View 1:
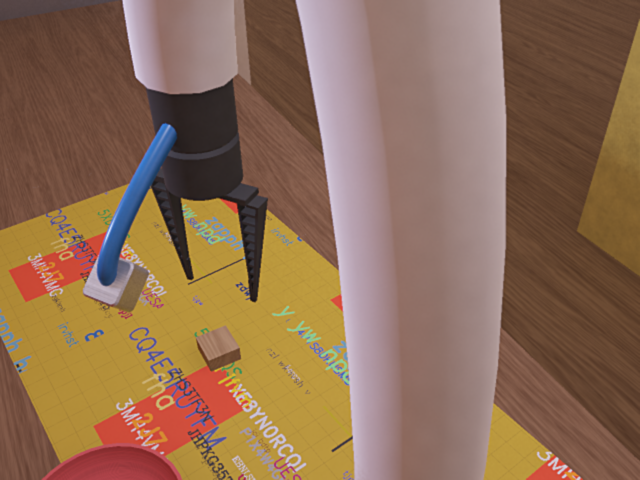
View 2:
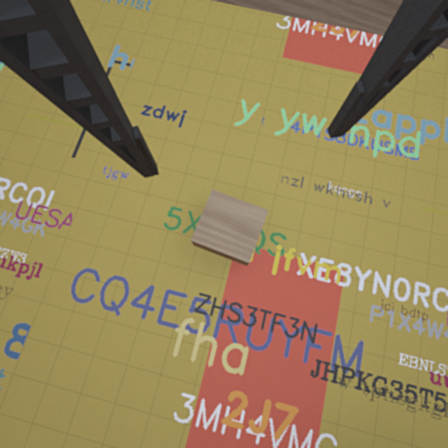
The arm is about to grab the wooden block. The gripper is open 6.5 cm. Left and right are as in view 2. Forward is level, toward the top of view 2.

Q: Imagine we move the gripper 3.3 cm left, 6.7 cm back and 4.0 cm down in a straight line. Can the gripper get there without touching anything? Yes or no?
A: Yes
